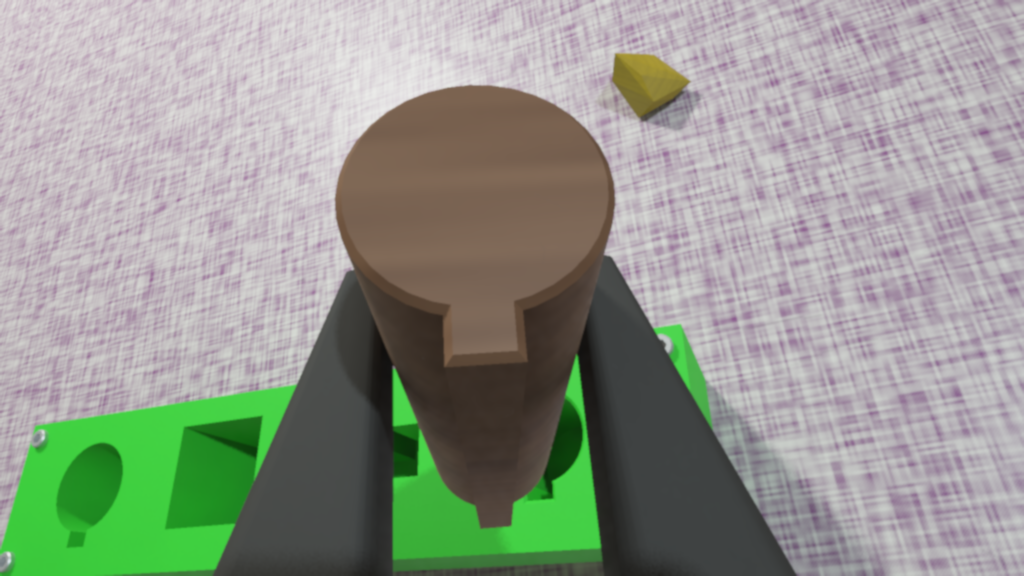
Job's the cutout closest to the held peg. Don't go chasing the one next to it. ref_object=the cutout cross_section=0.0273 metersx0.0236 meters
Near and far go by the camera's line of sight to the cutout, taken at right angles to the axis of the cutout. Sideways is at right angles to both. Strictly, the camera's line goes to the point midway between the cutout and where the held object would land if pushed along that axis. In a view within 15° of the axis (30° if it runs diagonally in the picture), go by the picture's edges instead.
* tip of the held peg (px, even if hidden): (491, 449)
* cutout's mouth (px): (536, 435)
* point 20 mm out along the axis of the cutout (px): (507, 417)
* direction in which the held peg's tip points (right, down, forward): [-0.01, 0.45, 0.89]
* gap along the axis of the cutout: 33.8 mm
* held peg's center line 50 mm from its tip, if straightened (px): (349, 380)
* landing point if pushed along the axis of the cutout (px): (545, 475)

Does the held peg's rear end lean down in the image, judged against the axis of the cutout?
no

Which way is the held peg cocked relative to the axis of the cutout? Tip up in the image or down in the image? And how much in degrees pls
down, 12.7°

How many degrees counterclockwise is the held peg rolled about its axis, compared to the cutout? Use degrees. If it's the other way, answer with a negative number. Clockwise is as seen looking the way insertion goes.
3.1

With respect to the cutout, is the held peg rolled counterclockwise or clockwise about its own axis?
counterclockwise

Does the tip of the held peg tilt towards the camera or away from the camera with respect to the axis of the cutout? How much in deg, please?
away, 18.4°

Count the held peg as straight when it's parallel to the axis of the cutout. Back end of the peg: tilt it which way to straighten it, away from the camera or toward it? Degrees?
Away from the camera, 18.4°

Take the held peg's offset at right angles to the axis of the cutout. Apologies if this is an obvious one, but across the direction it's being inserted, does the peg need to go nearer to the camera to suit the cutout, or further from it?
further
